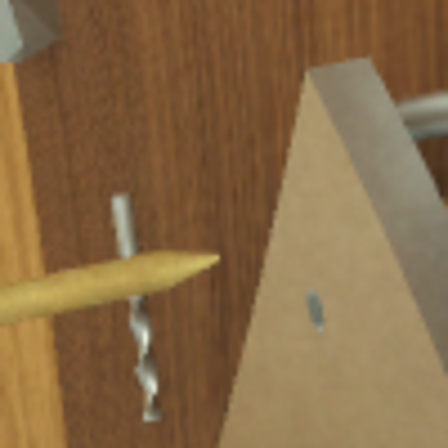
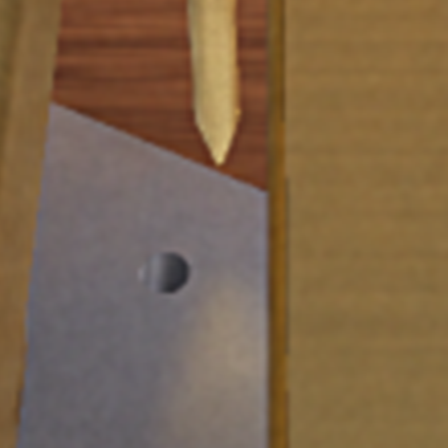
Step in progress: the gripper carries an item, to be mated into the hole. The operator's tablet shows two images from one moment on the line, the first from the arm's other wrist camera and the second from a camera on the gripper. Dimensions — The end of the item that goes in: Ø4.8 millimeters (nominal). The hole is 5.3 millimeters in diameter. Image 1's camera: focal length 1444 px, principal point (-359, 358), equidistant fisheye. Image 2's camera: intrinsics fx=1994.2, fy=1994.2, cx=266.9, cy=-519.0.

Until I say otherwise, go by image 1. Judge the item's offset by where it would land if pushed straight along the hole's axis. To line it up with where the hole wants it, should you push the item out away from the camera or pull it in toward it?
Pull in

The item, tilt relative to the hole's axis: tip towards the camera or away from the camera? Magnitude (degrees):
3° towards

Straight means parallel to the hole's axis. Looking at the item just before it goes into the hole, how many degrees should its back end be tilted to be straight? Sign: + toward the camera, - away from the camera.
+3°

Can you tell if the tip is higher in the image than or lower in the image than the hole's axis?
higher

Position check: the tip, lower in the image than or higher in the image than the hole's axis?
higher
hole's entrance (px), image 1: (315, 309)
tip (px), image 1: (219, 256)
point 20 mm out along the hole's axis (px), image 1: (159, 346)
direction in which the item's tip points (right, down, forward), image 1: [0.96, -0.21, -0.20]
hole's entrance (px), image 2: (165, 272)
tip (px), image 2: (219, 161)
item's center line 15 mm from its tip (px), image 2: (214, 61)
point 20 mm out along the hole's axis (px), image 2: (160, 150)
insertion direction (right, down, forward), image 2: [0.00, 0.84, 0.54]
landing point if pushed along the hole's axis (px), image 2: (220, 219)
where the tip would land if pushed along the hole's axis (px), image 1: (293, 239)

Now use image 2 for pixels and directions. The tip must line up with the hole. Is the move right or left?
left

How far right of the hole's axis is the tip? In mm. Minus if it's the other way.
6
